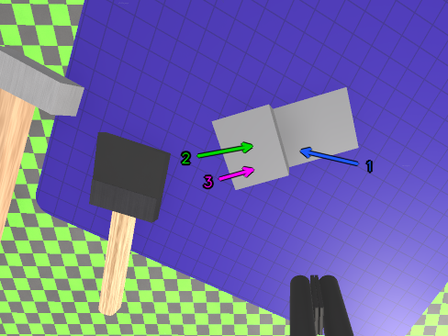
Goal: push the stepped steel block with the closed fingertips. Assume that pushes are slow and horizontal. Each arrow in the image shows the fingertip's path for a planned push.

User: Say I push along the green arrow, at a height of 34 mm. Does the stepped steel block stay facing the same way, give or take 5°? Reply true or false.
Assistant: true
